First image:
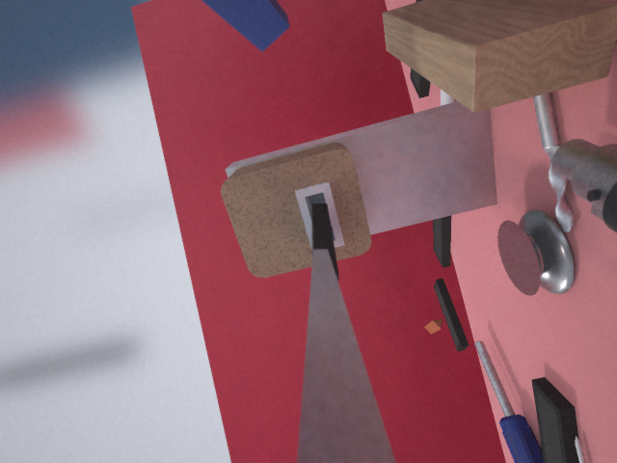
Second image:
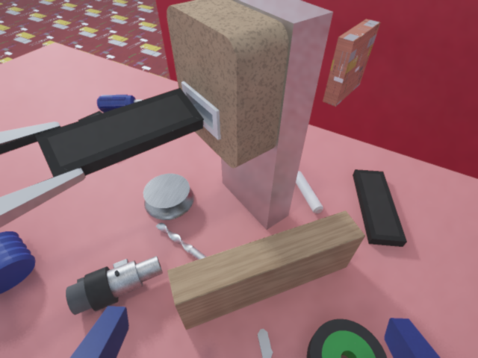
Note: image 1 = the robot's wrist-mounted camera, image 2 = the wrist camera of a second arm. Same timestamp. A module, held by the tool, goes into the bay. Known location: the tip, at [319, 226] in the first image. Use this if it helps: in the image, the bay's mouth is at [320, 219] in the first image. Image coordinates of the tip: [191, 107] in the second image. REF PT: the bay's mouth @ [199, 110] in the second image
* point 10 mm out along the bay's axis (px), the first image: [321, 224]
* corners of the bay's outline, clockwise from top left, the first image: [304, 196], [323, 192], [335, 240], [318, 244]
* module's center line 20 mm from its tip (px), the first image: [320, 239]
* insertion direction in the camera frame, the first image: [0.00, -0.36, 0.93]
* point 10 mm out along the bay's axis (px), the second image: [186, 115]
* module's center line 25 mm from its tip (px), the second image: [156, 120]
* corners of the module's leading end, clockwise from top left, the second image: [180, 87], [203, 118], [203, 128], [180, 97]
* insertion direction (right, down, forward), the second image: [0.80, -0.43, 0.41]
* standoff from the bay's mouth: 3.8 mm
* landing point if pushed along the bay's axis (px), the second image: [196, 105]
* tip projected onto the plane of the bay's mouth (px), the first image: [319, 224]
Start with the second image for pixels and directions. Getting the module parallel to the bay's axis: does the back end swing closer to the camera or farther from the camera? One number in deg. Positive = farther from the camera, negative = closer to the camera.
-1
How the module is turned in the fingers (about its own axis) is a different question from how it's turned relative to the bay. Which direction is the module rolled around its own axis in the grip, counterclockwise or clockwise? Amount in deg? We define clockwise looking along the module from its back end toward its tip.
0°
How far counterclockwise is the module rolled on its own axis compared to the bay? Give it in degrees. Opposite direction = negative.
-15
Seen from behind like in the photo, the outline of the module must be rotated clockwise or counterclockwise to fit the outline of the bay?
counterclockwise
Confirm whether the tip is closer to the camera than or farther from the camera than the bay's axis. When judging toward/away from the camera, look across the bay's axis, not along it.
farther
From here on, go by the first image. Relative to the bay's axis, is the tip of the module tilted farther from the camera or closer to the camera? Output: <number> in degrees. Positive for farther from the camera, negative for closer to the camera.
-1
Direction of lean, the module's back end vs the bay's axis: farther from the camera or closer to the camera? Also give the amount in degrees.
1° farther
